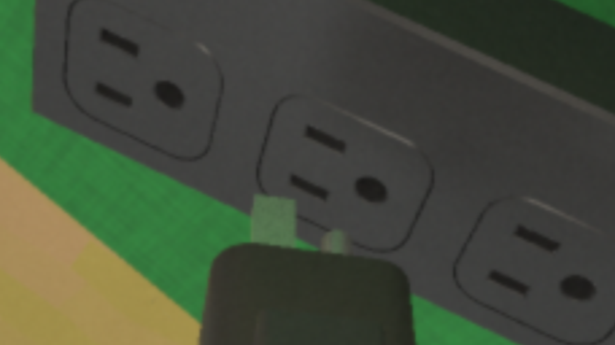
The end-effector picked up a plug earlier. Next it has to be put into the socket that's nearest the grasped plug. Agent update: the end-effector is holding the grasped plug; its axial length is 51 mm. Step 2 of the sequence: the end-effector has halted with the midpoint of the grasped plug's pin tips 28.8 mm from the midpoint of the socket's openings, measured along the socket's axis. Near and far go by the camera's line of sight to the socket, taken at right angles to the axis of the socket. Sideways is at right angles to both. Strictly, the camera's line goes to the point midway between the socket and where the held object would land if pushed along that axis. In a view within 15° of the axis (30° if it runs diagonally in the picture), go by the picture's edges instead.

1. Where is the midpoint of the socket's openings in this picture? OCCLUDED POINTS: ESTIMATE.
(341, 177)

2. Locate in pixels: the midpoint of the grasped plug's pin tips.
(300, 234)

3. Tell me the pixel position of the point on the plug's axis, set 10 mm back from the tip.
(300, 278)

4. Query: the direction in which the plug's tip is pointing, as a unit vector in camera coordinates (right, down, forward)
[0.00, -0.73, 0.68]

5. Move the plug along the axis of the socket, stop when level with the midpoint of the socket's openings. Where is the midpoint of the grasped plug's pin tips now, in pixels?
(363, 127)

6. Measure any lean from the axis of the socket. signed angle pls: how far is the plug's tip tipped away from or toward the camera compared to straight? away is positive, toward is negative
+11°

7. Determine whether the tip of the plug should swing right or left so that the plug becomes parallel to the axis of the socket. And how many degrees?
20° right

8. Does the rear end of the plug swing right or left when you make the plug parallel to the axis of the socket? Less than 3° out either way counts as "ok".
Left

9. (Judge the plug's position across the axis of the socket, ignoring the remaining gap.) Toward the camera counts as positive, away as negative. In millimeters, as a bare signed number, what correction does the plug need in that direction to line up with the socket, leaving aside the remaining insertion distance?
-12.8

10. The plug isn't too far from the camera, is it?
No, it isn't.

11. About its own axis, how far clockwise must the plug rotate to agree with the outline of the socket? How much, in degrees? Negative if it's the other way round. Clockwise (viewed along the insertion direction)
4

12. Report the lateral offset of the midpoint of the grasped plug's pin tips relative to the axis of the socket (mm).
12.9
